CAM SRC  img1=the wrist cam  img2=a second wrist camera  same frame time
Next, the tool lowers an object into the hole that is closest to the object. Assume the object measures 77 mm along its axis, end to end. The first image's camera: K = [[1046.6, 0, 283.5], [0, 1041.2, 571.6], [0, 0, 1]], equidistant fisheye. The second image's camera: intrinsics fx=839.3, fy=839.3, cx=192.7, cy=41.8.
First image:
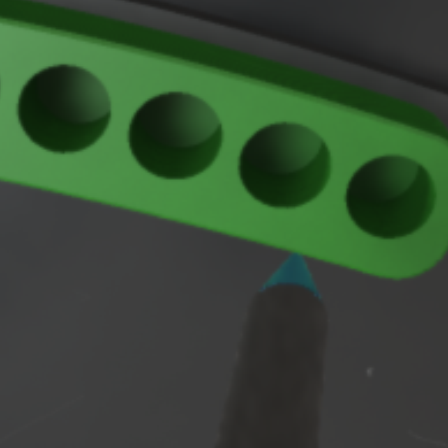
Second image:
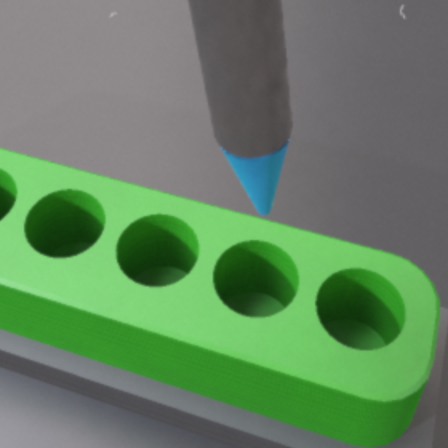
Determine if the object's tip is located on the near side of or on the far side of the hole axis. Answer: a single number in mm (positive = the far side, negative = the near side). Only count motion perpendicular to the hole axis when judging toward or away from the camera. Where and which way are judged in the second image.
-5.6
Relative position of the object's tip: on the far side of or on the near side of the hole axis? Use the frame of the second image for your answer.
Near side
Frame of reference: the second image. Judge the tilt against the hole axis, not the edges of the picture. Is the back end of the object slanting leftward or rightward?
It slants leftward.
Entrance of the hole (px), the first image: x=285, y=165
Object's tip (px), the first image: x=296, y=259
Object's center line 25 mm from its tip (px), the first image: x=285, y=330
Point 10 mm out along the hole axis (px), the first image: x=287, y=183
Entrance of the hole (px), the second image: x=255, y=277
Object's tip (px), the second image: x=264, y=209
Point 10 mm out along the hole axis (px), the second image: x=257, y=250
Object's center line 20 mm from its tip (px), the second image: x=253, y=134
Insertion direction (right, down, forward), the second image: [0.02, 0.72, 0.70]
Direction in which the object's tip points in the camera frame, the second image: [0.14, 0.70, 0.70]
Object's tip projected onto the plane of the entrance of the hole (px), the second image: x=258, y=303
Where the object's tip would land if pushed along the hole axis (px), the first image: x=286, y=193
